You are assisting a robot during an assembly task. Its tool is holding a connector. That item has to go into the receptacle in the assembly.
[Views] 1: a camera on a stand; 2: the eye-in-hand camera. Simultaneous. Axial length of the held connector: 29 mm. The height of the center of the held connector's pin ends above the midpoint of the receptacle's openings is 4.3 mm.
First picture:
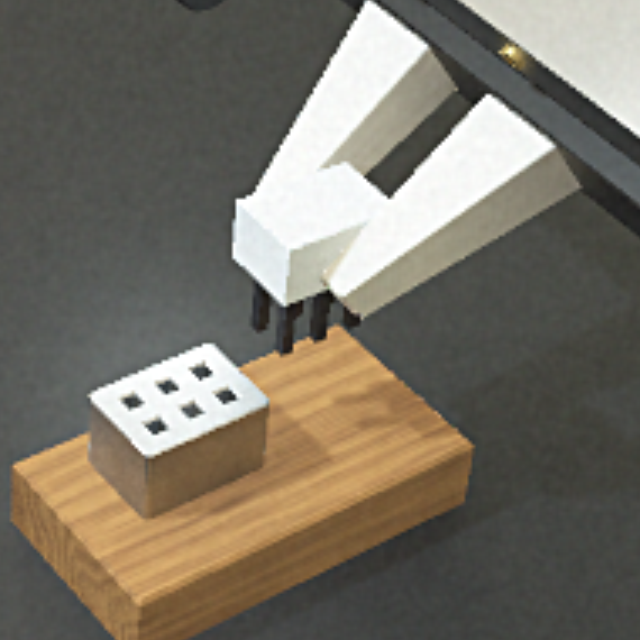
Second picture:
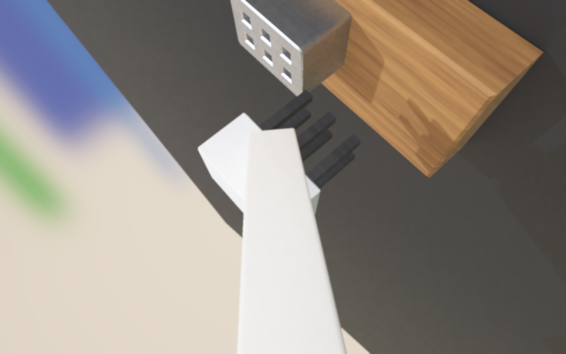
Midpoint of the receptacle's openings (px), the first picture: x=180, y=397
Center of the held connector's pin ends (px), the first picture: x=305, y=325
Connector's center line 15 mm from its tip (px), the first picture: x=311, y=264
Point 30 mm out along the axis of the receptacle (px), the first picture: x=188, y=272
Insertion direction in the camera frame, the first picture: [-0.06, 0.75, 0.66]
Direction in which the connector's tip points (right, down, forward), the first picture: [-0.06, 0.75, 0.66]
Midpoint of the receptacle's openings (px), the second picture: x=266, y=46
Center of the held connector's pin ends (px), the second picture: x=330, y=125
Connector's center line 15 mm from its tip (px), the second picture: x=284, y=162
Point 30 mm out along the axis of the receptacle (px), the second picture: x=176, y=111
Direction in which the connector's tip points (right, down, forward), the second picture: [0.75, -0.62, 0.22]
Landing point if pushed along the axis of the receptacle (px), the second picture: x=342, y=115
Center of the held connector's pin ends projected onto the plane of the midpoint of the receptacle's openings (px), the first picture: x=303, y=342
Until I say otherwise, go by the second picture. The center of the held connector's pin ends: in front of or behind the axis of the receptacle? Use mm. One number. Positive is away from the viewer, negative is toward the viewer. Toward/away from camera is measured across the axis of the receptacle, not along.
-14.2
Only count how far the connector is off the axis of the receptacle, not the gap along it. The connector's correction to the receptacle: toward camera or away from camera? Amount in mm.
Away from camera, 14.2 mm.
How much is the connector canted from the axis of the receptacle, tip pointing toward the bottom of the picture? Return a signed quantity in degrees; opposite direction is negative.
0
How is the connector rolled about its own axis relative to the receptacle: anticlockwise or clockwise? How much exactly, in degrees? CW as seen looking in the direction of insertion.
2 deg clockwise
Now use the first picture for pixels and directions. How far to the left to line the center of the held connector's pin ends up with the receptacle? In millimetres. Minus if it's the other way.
22.5
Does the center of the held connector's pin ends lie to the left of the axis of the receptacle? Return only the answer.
No
